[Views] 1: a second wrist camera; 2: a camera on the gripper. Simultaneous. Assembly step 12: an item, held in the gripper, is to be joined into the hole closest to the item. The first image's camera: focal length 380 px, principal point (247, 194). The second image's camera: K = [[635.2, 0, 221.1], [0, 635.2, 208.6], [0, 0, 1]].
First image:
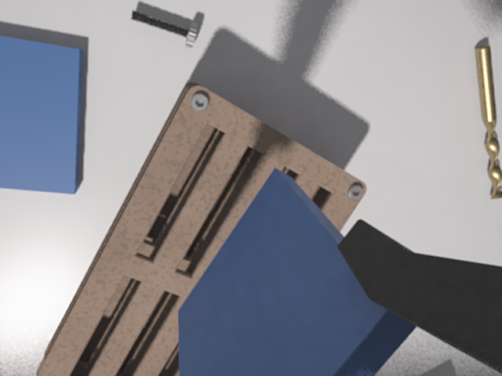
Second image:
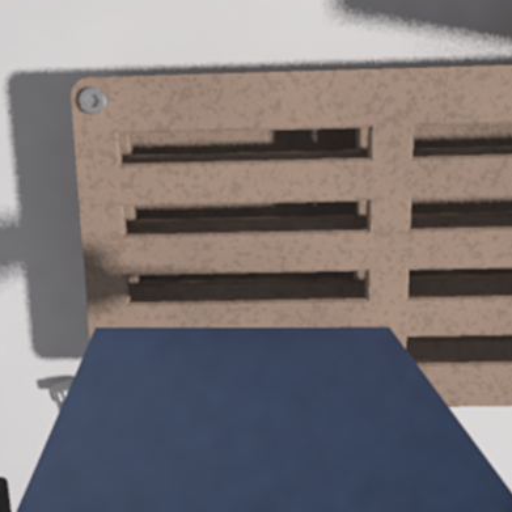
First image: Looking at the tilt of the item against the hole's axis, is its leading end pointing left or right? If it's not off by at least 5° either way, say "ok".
ok
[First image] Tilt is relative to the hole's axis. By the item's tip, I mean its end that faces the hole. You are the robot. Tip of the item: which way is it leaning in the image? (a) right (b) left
a
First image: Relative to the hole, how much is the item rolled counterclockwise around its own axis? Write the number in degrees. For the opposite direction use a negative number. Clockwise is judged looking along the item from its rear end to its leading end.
-2
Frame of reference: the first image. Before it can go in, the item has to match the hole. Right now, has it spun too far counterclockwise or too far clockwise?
clockwise
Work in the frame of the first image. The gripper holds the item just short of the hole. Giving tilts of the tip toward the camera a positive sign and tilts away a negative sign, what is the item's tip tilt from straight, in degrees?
+2°
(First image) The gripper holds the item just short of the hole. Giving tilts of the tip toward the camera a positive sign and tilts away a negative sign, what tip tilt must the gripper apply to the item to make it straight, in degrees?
-2°
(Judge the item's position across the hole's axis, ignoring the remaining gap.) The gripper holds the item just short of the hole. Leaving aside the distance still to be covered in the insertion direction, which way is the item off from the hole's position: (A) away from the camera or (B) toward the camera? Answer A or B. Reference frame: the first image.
B
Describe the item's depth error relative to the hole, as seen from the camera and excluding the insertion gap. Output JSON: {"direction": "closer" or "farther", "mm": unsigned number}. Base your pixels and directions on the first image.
{"direction": "closer", "mm": 1.2}
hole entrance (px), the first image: (219, 214)
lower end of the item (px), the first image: (232, 246)
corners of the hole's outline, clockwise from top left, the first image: (248, 146), (264, 154), (191, 277), (176, 271)
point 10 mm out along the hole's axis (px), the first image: (222, 224)
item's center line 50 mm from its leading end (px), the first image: (265, 360)
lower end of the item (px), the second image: (243, 342)
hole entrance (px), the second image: (246, 287)
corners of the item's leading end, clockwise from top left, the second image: (95, 327), (389, 326), (387, 356), (96, 357)
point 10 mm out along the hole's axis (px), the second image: (247, 301)
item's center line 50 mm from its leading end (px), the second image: (266, 499)
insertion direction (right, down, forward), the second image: [0.03, -0.21, 0.98]
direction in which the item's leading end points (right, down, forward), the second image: [-0.03, -0.20, 0.98]
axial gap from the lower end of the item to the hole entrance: 32.5 mm
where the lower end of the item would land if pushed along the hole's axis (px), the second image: (242, 289)
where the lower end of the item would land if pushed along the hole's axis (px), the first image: (219, 211)
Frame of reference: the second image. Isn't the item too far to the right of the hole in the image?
No
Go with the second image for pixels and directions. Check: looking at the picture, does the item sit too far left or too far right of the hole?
Too far left
